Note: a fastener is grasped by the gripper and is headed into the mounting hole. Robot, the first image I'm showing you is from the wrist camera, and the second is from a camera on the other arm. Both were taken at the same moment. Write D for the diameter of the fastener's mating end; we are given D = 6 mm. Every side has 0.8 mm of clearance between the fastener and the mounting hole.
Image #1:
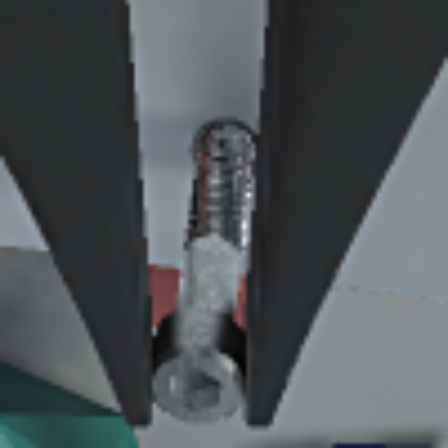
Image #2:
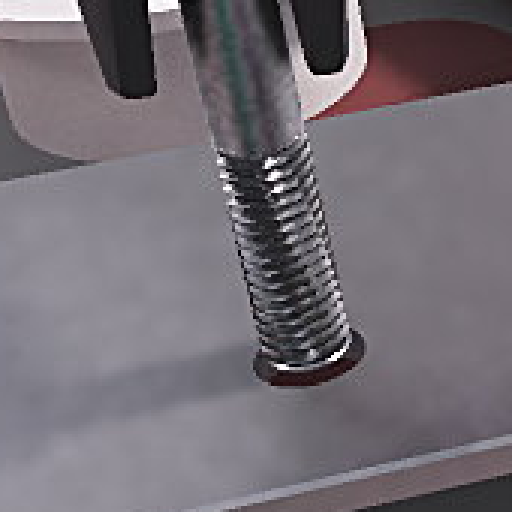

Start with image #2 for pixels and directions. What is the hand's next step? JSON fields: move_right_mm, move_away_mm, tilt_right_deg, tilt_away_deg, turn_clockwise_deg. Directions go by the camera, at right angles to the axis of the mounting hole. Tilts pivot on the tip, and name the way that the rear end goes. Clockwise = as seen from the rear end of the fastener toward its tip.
{"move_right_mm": 0.0, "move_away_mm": -0.5, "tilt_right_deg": 0, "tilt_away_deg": 0, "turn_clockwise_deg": 0}
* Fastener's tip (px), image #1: (226, 149)
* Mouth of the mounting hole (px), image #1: (226, 153)
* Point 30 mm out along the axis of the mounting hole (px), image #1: (200, 366)
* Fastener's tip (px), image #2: (308, 350)
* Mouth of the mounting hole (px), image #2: (309, 355)
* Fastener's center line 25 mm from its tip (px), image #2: (230, 10)
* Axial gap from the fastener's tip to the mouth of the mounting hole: 0.2 mm
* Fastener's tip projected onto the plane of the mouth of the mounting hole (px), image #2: (308, 352)
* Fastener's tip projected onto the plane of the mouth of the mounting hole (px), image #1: (227, 148)

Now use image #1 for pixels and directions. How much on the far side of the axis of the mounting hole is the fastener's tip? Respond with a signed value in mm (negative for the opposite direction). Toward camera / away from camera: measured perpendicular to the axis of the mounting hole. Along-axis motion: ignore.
-0.5
